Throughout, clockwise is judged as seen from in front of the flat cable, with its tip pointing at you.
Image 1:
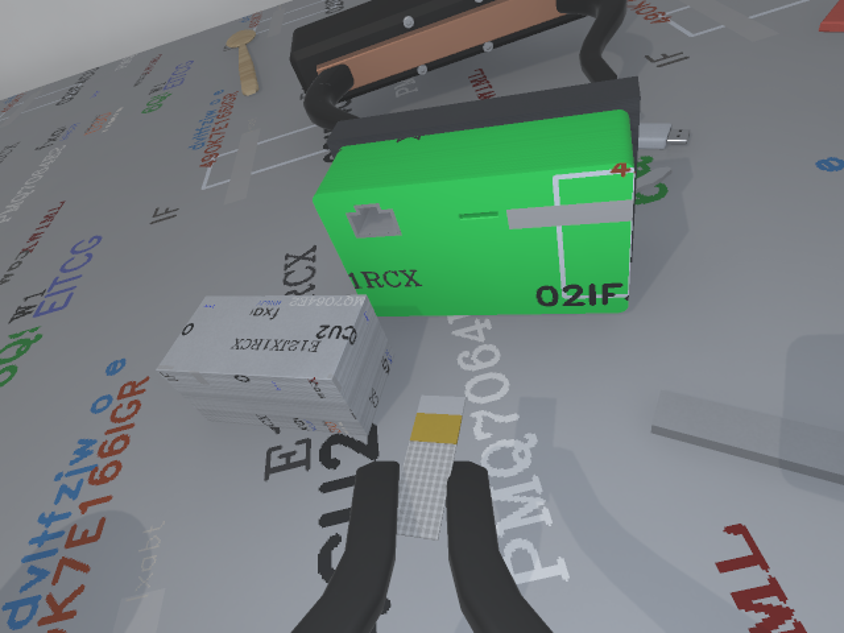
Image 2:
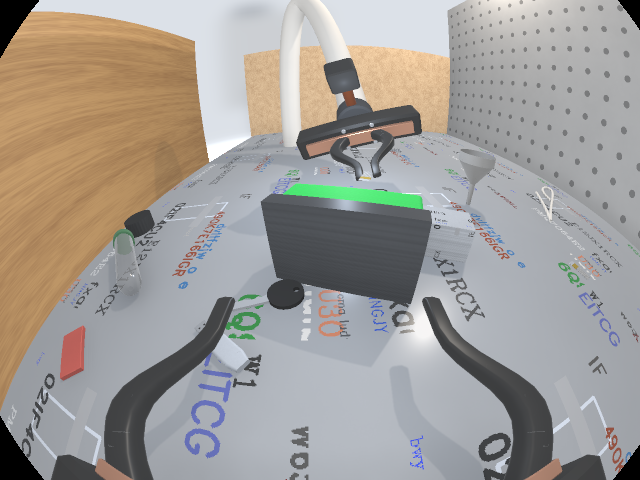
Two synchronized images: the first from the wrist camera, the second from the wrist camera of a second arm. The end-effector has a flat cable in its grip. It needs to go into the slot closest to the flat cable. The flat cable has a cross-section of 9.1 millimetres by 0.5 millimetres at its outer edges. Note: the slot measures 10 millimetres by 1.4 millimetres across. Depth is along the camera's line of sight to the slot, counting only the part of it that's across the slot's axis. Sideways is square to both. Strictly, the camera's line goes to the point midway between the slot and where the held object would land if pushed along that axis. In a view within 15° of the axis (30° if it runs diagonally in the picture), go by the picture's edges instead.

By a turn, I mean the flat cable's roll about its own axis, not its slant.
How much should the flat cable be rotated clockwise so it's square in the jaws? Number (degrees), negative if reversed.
-16
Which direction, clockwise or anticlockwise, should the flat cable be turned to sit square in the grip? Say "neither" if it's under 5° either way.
anticlockwise
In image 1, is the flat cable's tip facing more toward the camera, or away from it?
away
